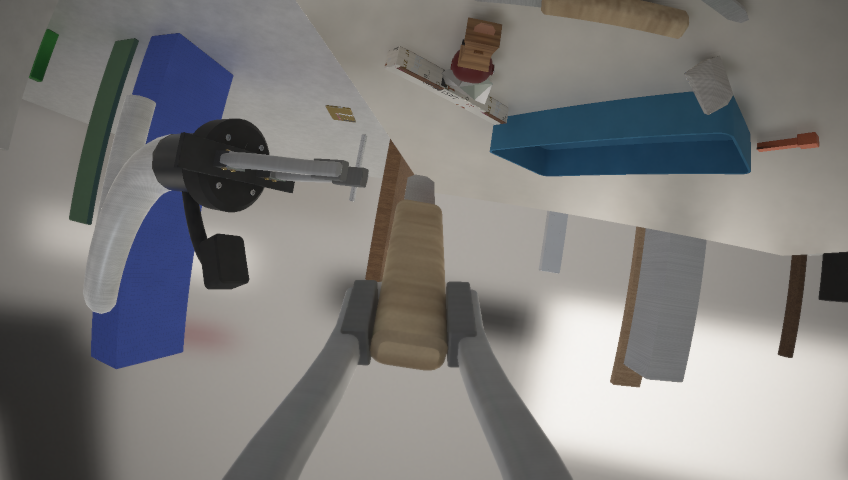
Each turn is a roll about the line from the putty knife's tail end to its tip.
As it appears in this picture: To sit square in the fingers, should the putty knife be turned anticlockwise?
yes

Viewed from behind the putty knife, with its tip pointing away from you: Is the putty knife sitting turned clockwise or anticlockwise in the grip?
clockwise

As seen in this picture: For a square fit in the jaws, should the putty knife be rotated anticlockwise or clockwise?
anticlockwise
